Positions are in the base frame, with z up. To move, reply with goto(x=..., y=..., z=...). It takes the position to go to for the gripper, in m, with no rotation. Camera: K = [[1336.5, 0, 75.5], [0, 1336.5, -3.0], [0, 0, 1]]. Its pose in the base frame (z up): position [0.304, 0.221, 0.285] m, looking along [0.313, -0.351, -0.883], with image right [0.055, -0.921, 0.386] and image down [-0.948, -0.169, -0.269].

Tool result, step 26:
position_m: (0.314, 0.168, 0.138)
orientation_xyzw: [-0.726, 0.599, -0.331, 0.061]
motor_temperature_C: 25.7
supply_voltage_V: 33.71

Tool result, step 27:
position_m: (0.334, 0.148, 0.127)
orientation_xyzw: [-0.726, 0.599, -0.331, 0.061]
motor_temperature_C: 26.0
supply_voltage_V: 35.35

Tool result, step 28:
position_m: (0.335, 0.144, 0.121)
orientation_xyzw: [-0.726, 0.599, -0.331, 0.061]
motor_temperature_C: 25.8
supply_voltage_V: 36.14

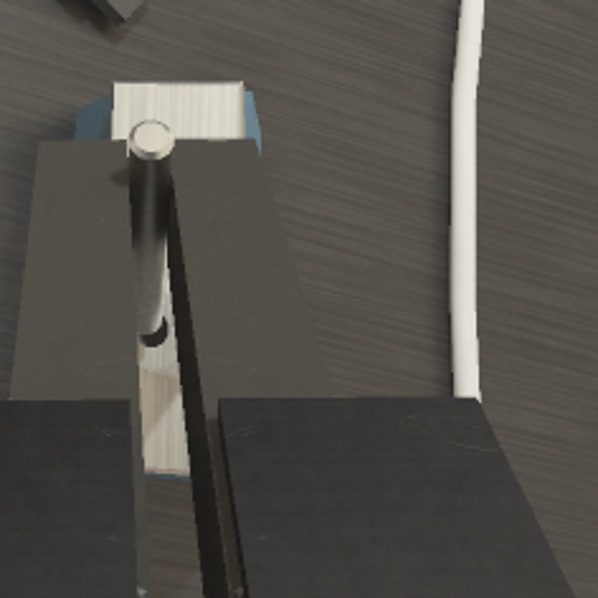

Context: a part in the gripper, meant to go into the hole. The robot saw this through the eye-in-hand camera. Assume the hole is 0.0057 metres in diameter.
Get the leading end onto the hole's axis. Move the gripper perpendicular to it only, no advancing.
goto(x=0.334, y=0.144, z=0.121)
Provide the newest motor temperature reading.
25.8 C
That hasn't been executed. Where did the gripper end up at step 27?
(0.334, 0.148, 0.127)
